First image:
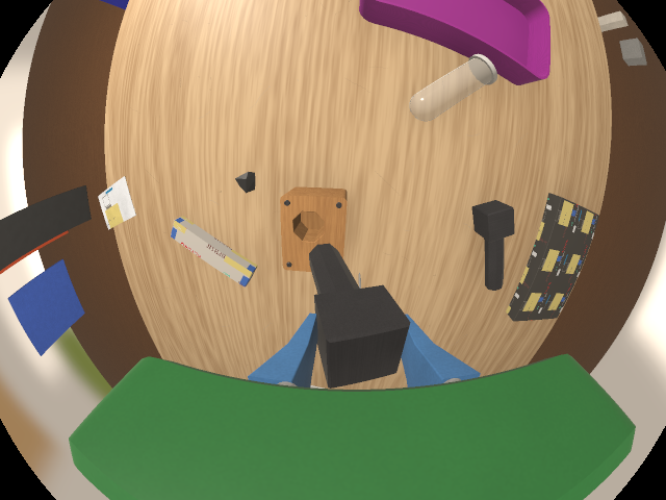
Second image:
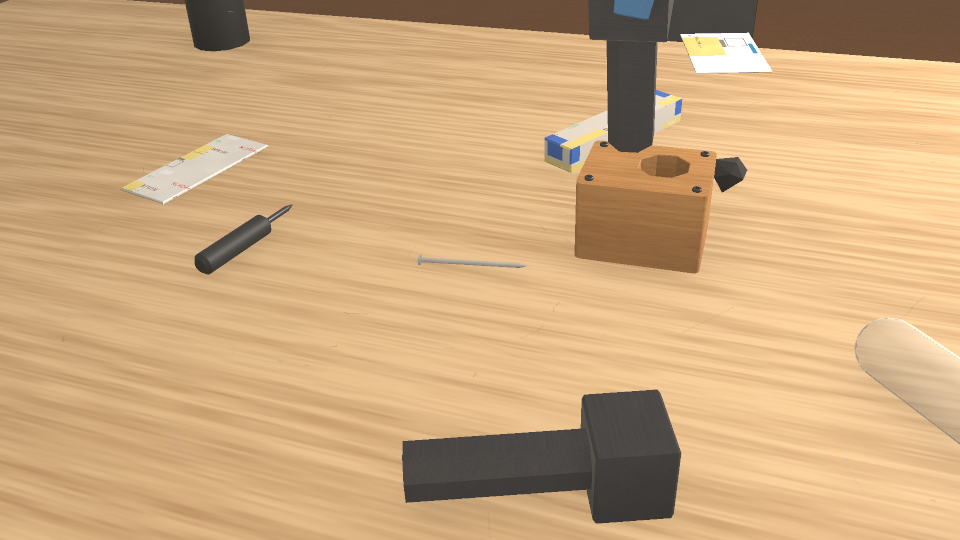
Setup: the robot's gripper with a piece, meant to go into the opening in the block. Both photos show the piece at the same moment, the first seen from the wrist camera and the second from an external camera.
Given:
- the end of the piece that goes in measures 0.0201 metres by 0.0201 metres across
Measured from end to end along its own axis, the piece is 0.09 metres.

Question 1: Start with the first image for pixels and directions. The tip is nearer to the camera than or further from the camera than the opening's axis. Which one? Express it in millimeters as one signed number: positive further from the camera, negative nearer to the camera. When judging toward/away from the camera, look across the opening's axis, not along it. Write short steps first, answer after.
The first image: tip at [323, 257], opening at [308, 227]
The second image: tip at [631, 137], opening at [664, 165]
Let g be the gap along the axis, d the offset away from the first image's camera, and s the offset to the right in the first image
s ≈ 17.5 mm
In the first image it looks 13.6 mm out along the axis: 0.35 g + 0.93 d - 0.14 s = 13.6
In the second image it looks 11.8 mm out along the axis: 0.9 g + 0.17 d - 0.41 s = 11.8
Solving: g = 19.2 mm, d = 10.0 mm
So: 10.0

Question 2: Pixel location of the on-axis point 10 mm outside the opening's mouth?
[306, 231]

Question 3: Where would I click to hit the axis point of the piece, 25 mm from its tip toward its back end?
[331, 275]

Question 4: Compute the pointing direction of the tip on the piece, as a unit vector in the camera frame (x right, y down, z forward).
[-0.22, -0.40, 0.89]

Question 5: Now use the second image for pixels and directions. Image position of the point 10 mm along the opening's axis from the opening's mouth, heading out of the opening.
[665, 146]

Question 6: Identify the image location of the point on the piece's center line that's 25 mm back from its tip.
[631, 93]

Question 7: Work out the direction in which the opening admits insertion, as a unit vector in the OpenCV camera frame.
[0.04, 0.83, 0.55]

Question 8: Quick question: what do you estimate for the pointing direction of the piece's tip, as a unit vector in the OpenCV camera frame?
[0.12, 0.65, 0.75]

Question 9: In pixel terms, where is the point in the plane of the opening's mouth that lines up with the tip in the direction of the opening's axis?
[628, 175]

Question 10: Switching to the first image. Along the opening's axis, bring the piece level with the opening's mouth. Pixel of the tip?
[326, 246]

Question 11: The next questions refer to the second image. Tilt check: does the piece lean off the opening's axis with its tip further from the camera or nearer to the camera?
further

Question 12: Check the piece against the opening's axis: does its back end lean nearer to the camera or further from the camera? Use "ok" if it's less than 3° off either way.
nearer
